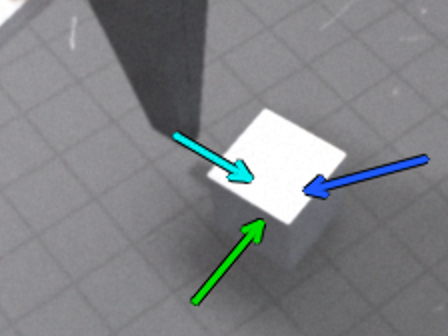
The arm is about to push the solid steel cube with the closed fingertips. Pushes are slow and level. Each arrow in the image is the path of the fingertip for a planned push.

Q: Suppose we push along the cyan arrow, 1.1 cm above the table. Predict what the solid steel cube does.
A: It slides along with almost no turn.

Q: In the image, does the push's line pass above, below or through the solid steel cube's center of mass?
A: Through it

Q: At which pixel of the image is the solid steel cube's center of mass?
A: (278, 191)

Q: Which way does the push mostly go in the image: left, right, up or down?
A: right

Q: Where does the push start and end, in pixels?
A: From (176, 135) to (248, 178)
